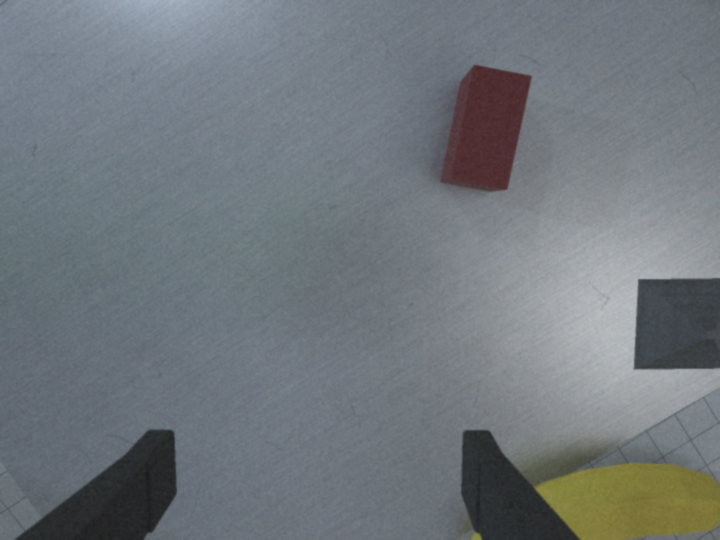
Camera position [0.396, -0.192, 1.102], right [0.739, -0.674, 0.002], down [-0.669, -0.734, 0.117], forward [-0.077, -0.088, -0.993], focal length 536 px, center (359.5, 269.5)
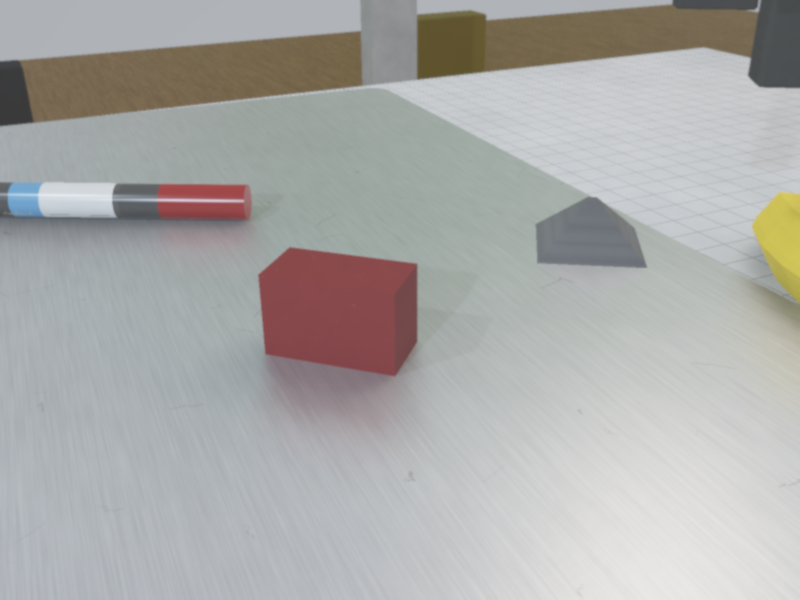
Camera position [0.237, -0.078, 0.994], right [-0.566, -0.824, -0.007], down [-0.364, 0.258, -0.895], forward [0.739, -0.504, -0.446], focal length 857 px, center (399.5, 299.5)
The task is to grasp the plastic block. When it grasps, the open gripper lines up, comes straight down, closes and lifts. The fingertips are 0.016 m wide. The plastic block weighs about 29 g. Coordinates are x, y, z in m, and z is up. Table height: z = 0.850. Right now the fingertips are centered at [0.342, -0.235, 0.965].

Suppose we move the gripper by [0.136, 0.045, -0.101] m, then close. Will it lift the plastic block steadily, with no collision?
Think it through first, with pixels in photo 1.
Open fingertips: [407, 75] and [586, 76]
Their height above the table: 0.014 m
Way in: clear.
The fingers overlap it by 0.015 m from their tips.
Width at the pads: 0.024 m
Once gripped, the pads press on it about 5° from head-on.
Weight: about 29 g
Center of mass: [482, 133], 0.021 m horizontally from the middle of where it's gripped
The pads can hold that.
Answer: Yes
